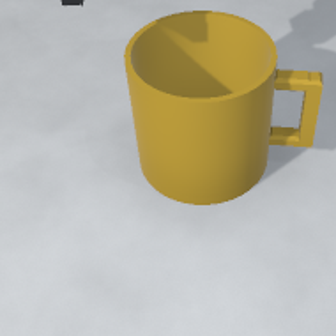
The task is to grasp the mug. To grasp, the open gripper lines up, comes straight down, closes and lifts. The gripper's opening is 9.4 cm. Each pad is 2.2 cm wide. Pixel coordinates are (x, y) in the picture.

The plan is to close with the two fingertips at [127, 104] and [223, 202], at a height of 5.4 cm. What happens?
A finger hits the mug on the way in.
